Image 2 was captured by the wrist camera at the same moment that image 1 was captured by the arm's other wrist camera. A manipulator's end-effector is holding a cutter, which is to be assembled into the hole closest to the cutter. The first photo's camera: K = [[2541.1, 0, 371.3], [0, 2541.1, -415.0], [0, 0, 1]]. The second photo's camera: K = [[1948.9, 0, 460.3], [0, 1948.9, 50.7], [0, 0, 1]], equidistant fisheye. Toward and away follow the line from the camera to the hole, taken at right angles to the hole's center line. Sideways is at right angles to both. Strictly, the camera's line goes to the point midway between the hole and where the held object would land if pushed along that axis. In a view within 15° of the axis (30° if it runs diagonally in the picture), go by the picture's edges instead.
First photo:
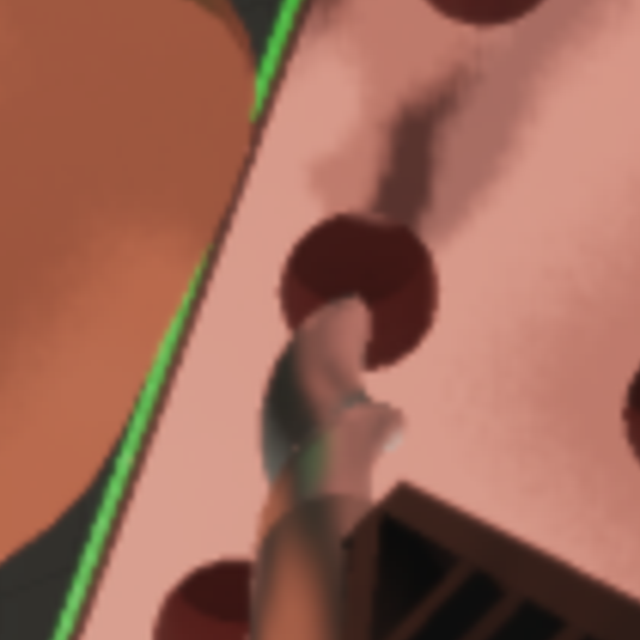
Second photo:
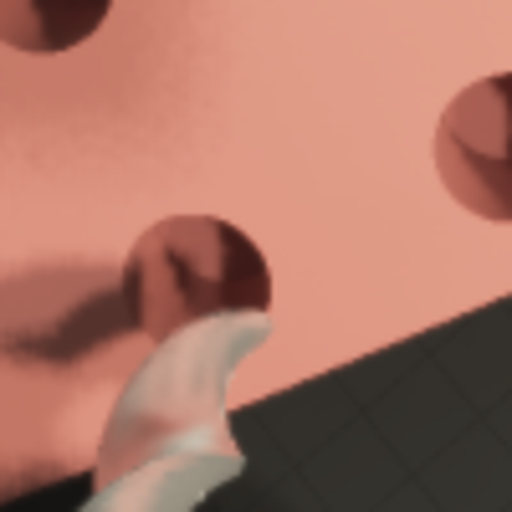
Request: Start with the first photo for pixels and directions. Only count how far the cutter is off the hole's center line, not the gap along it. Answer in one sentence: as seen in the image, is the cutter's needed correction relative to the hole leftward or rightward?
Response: Its needed correction is rightward.
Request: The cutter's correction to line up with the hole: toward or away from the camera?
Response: Toward
